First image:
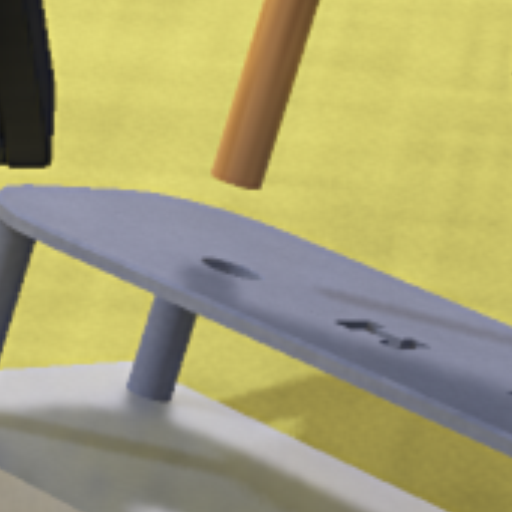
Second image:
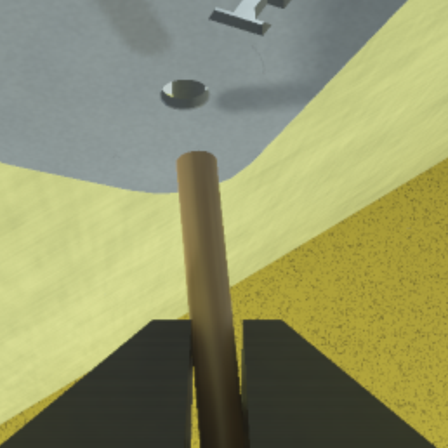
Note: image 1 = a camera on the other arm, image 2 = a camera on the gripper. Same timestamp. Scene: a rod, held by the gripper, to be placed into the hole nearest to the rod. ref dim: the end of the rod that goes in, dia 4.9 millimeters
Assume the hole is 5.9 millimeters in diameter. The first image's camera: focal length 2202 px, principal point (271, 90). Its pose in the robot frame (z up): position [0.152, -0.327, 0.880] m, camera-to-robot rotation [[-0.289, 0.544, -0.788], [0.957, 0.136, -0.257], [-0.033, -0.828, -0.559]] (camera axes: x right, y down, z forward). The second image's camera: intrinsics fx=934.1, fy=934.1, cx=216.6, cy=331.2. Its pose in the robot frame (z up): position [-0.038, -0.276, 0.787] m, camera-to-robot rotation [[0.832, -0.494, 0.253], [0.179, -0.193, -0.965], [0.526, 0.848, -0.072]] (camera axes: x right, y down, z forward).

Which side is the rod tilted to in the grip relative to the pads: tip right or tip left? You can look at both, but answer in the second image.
Left

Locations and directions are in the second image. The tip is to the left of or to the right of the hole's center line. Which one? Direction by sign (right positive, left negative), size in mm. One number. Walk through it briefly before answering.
Tip at (196, 161), hole at (185, 95)
Gap along the axis ≈ 8.1 mm
Pushed straight in, it lands at (194, 105)
Its miss has a component of 9.1 px right
Scale that way ≈ 8.21 px/mm
Offset = 9.1 / 8.21 = 1.1 mm
So: 1.1

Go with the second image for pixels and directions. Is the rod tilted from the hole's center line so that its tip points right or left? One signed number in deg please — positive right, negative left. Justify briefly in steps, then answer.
Tip at (196, 161)
30 mm back along its center line: (218, 400)
If it were straight, that would be at (204, 401)
The difference has a component of 14.5 px right
At about 9.26 px/mm, that's 14.5 / 9.26 = 1.6 mm
Its tail end leans asin(1.6 / 30) = 3° that way, so its tip points left
So: -3

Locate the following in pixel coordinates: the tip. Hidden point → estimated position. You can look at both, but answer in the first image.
(235, 180)

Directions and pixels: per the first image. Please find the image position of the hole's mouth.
(232, 268)

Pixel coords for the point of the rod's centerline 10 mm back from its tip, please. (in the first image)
(267, 77)

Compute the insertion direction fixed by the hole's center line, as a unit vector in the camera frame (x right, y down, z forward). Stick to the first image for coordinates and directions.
[-0.30, 0.95, 0.10]

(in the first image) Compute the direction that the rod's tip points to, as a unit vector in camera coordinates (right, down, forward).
[-0.29, 0.94, 0.15]

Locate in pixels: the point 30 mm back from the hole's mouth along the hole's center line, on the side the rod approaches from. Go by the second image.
(191, 325)

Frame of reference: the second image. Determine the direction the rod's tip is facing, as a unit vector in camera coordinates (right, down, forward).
[-0.09, -0.93, 0.37]

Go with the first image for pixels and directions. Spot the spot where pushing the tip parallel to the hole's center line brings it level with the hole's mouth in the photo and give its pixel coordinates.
(209, 263)

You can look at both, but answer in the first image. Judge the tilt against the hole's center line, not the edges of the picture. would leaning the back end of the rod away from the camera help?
yes

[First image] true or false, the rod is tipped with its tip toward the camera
false
